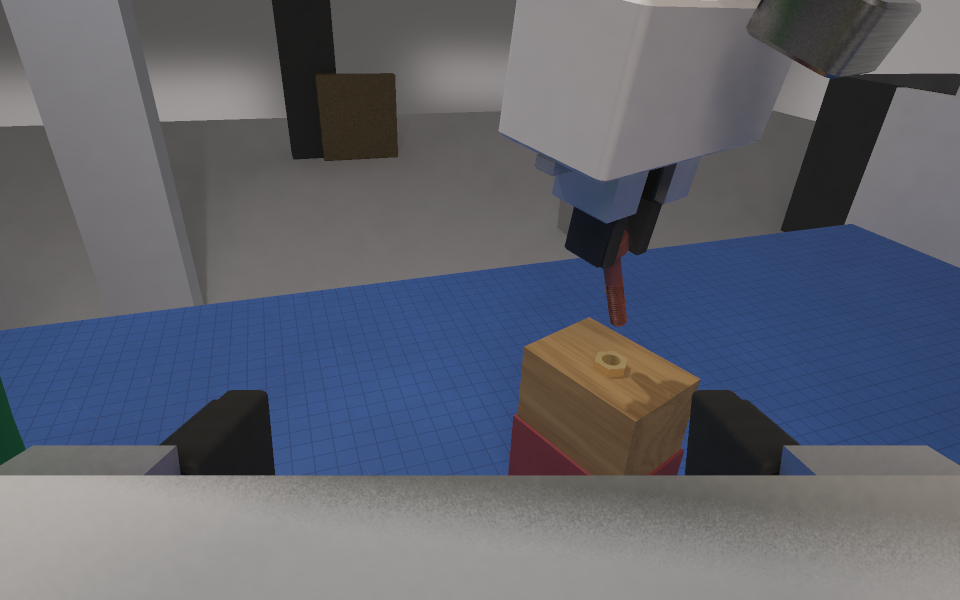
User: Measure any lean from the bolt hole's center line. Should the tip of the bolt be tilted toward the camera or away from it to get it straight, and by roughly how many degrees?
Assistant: Toward the camera, 17°

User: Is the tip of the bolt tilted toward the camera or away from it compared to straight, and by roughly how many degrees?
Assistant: Away from the camera, 17°

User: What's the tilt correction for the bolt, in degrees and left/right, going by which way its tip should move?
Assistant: 11° left

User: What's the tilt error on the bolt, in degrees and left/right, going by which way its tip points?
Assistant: 11° right

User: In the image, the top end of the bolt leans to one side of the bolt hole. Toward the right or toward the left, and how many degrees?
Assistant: Toward the left, 11°
